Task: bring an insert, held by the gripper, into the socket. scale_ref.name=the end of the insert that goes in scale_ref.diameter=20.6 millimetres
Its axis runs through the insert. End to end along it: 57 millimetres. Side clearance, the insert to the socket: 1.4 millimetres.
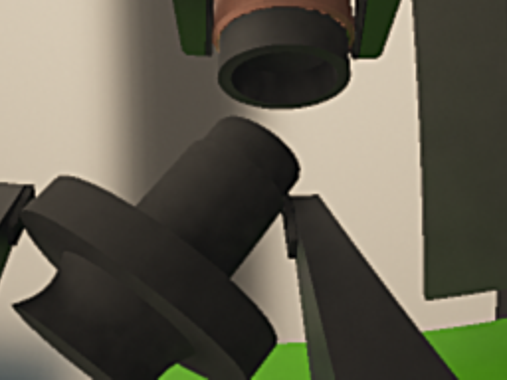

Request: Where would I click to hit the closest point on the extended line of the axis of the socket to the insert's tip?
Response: (285, 152)

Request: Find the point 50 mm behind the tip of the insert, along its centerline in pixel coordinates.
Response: (101, 333)

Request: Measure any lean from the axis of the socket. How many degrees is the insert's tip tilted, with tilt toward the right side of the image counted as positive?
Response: 33°

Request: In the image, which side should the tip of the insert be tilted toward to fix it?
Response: Left

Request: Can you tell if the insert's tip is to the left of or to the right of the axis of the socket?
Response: left

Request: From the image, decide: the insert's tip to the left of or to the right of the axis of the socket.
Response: left

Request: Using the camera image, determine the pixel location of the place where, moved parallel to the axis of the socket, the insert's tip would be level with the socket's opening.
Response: (260, 75)

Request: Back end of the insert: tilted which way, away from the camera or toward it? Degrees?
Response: Toward the camera, 7°

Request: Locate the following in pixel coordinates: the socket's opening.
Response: (284, 79)

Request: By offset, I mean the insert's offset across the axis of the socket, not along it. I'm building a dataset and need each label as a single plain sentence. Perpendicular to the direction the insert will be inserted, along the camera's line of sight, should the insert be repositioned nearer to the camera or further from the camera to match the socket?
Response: It should be repositioned further from the camera.

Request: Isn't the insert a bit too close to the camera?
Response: Yes

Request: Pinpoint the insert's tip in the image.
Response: (259, 149)

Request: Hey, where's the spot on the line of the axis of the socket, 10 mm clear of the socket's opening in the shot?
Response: (284, 119)

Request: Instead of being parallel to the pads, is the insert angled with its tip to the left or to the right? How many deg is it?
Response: right, 35 degrees
